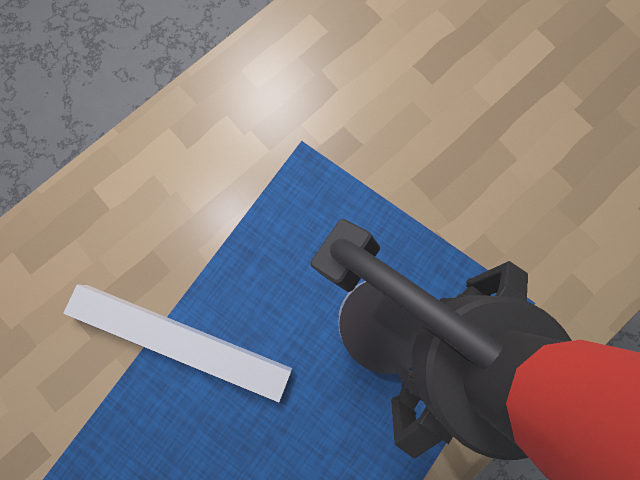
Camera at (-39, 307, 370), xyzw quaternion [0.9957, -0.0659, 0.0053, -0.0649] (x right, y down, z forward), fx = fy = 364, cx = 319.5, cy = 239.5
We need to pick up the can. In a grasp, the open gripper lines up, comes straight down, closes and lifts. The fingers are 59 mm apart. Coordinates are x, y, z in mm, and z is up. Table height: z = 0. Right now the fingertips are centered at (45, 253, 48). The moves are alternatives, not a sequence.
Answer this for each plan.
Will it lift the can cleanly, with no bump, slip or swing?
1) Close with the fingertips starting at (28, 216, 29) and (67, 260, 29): No
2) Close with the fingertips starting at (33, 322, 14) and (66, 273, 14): No
